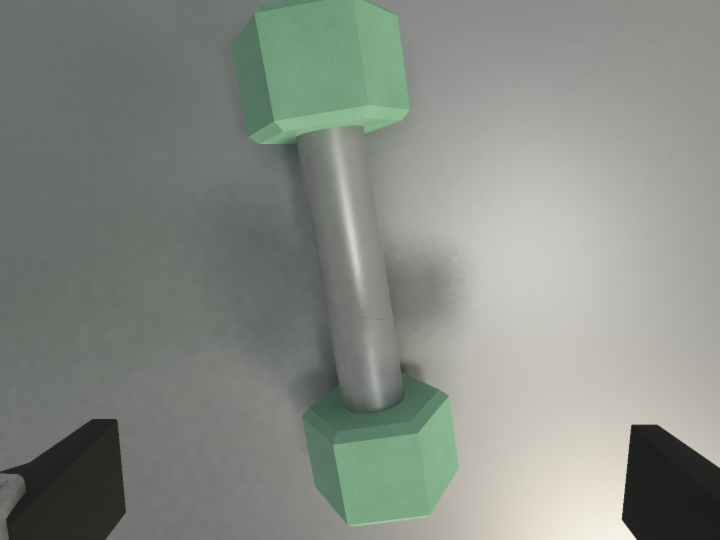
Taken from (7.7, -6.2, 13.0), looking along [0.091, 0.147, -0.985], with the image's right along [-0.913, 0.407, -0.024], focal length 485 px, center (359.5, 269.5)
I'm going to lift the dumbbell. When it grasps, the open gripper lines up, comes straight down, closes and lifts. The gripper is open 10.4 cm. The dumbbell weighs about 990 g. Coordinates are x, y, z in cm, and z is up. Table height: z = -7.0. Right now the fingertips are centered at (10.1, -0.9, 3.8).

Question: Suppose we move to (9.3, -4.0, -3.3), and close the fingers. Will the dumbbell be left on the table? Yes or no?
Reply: Yes
